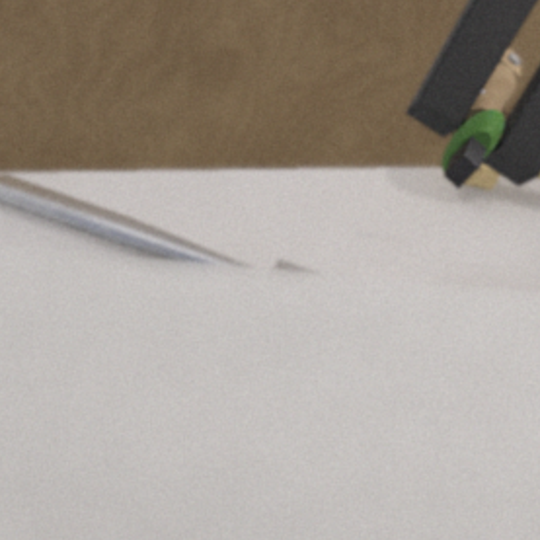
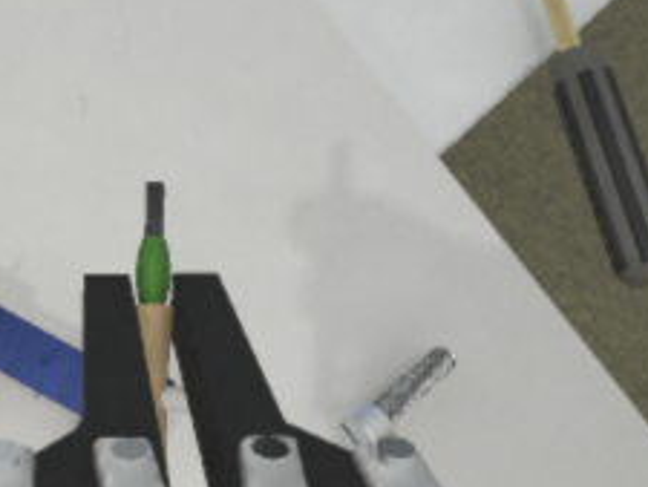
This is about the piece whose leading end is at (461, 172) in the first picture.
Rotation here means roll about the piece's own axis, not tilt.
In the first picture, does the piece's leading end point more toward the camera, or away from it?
Toward
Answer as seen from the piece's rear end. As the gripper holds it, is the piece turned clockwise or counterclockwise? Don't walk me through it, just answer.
Counterclockwise
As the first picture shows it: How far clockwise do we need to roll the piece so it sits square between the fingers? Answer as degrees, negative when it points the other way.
-8.7
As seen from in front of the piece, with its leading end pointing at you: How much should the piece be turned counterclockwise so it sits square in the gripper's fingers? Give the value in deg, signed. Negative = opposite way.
8.7
